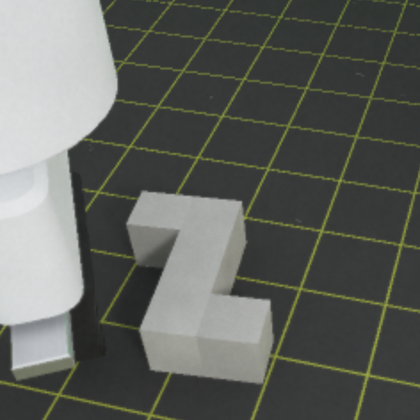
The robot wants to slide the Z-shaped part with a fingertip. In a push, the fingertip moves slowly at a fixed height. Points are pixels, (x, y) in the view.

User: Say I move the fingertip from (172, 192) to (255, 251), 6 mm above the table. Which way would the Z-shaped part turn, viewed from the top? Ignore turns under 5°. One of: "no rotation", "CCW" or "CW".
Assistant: CW
